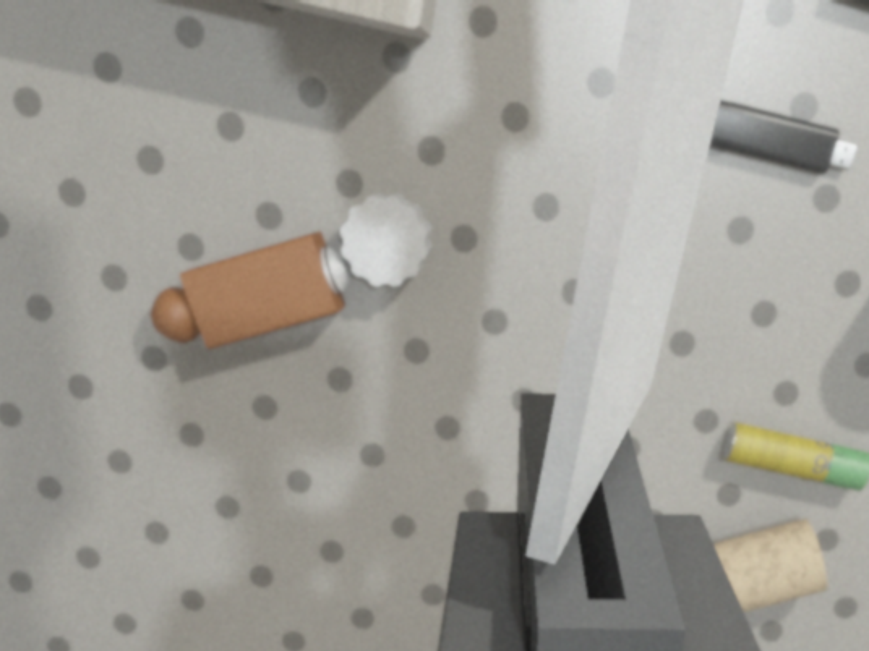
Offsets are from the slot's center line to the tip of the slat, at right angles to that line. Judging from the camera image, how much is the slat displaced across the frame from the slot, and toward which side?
1 mm toward the right
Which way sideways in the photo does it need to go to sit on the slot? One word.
left
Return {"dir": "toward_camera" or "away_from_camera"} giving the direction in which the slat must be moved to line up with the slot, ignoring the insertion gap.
{"dir": "toward_camera"}
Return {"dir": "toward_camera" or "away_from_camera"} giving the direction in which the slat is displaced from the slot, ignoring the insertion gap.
{"dir": "away_from_camera"}
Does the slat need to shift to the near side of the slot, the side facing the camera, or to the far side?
near
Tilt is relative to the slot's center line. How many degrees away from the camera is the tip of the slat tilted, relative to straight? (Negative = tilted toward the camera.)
3°
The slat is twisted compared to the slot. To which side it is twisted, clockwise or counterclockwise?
Clockwise
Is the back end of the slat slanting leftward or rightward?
It slants rightward.
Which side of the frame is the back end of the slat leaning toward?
Right
